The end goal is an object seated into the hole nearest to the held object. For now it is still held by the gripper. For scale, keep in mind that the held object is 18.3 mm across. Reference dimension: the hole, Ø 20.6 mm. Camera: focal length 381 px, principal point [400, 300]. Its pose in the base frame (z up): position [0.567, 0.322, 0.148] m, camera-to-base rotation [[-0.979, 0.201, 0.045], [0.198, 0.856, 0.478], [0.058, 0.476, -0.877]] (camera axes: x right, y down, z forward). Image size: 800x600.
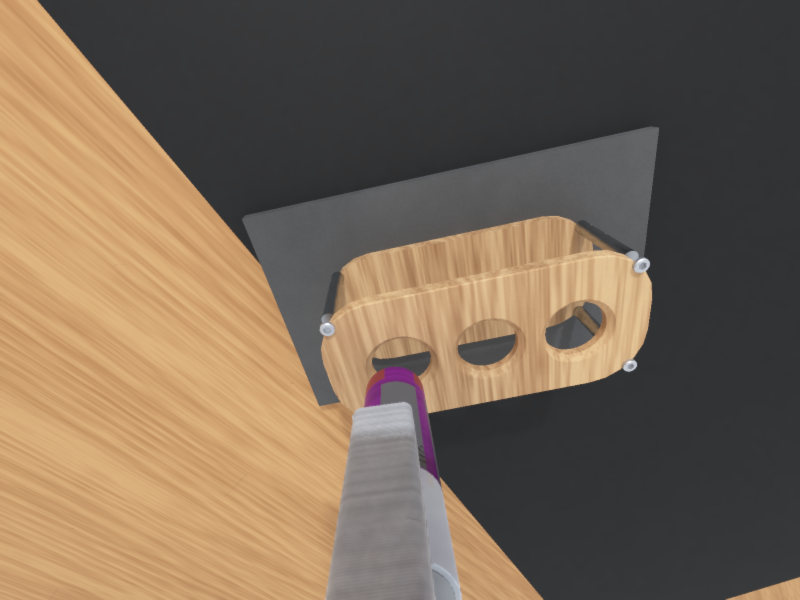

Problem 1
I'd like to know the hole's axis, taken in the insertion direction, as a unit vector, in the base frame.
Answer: [0.00, 0.00, -1.00]
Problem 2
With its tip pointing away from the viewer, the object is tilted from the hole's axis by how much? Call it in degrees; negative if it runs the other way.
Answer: +13
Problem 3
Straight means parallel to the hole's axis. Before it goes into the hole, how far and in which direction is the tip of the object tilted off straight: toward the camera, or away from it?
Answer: 13° away from the camera
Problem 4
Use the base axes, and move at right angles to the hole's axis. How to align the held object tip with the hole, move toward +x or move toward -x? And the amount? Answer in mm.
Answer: 3 mm -x
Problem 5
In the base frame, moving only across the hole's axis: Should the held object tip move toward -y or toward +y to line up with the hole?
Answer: -y
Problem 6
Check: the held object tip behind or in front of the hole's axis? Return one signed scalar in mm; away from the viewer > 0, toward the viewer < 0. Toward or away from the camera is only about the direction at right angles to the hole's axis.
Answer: +2
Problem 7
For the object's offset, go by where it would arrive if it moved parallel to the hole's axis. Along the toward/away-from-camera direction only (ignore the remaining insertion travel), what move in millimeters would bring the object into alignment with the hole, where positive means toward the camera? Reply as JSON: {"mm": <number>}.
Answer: {"mm": 2}
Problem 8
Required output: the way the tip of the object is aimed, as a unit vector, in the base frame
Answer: [0.02, 0.23, -0.97]
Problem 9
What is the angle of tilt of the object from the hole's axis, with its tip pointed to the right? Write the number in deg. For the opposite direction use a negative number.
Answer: +1
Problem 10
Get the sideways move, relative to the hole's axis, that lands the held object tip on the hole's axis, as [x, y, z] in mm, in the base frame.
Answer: [-3.4, -1.8, 0.0]
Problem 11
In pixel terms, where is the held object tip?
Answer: [394, 392]
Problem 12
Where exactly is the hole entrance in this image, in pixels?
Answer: [402, 367]
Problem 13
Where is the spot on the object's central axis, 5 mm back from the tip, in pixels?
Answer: [395, 400]
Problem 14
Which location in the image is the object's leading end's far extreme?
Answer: [396, 418]
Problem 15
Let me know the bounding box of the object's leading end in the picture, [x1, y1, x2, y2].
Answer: [366, 366, 423, 418]
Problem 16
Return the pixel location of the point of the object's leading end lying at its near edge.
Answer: [392, 366]
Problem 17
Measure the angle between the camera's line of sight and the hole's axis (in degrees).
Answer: 39
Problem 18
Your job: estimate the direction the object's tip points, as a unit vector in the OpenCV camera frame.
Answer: [-0.03, -0.26, 0.96]
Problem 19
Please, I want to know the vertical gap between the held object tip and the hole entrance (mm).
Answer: 10
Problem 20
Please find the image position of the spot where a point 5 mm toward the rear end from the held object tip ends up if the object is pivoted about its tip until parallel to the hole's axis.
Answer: [395, 403]
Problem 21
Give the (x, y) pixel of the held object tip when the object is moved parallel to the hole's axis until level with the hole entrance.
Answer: [393, 373]
